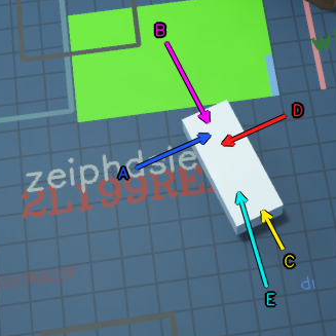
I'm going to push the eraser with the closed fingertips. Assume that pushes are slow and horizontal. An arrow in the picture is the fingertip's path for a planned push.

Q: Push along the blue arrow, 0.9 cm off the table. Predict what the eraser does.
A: It slides, and turns clockwise by about 35° (seen from above).
